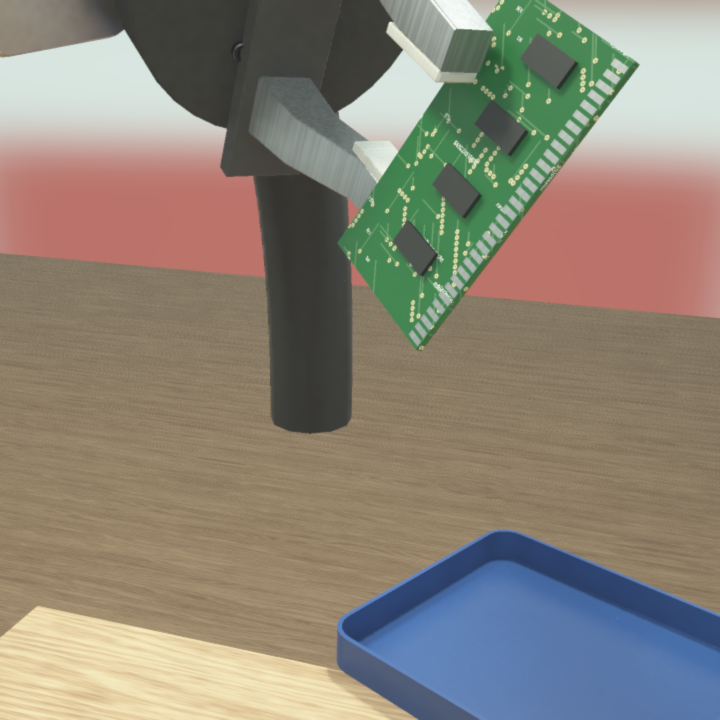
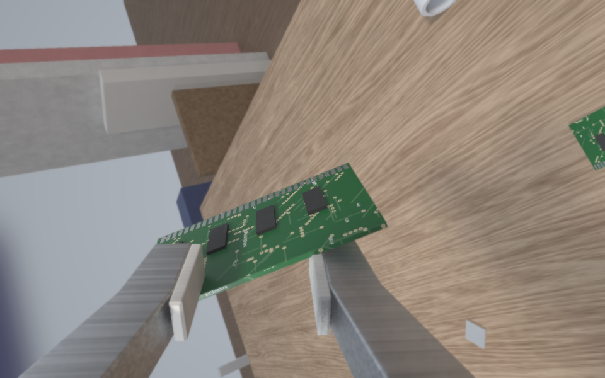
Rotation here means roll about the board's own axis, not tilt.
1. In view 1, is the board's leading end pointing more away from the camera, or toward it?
toward
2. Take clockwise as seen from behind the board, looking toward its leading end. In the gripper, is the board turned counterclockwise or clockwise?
counterclockwise
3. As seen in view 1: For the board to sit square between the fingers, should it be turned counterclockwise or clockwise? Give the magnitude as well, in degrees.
counterclockwise, 22°
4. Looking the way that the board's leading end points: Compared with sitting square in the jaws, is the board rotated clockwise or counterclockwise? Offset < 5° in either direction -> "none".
counterclockwise
